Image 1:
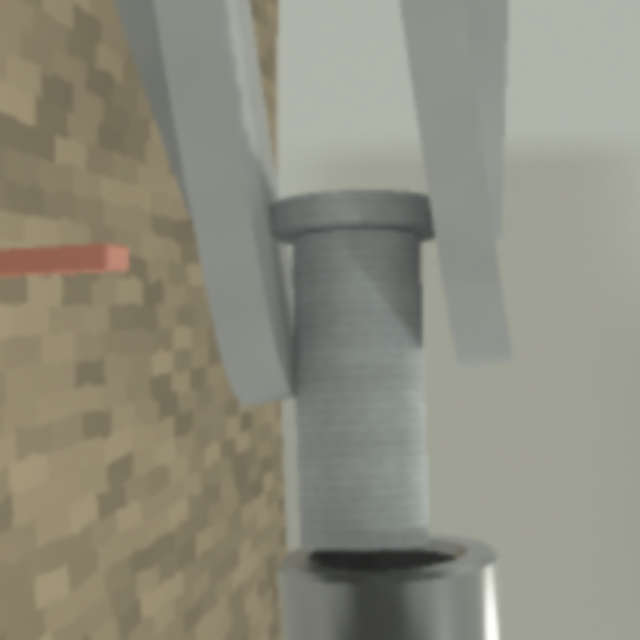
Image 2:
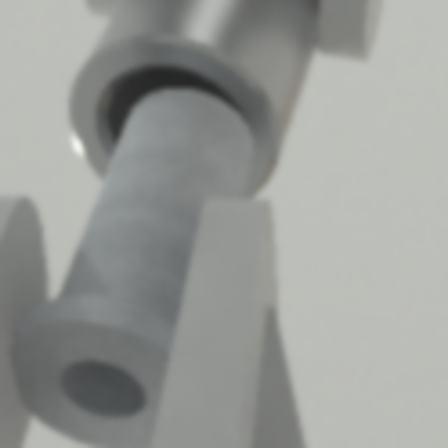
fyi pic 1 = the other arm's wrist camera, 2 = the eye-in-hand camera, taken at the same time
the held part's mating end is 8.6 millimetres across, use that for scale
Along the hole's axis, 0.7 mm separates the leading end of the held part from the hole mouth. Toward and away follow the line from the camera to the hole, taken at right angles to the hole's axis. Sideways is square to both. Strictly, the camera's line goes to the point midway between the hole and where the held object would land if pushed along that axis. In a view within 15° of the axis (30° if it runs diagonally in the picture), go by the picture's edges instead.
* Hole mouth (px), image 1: [387, 553]
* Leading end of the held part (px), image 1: [365, 544]
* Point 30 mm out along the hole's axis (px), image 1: [373, 94]
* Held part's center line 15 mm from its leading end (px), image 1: [358, 316]
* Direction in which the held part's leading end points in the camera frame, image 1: [0.03, 1.00, 0.02]
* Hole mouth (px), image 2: [171, 131]
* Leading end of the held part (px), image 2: [190, 138]
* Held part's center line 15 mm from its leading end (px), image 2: [134, 298]
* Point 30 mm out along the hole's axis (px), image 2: [34, 436]
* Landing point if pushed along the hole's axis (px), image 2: [192, 133]
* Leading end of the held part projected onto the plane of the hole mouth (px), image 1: [365, 554]
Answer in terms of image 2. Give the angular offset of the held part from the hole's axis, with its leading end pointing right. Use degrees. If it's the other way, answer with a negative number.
-3
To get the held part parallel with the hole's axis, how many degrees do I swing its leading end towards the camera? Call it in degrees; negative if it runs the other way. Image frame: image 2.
-6
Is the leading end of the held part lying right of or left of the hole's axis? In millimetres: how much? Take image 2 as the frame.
1 mm right
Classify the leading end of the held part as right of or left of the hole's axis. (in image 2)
Right
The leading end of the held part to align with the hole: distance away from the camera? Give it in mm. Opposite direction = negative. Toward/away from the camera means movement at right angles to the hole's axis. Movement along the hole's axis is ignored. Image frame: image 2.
1
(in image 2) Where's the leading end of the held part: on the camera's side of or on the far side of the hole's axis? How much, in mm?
1 mm to the camera's side
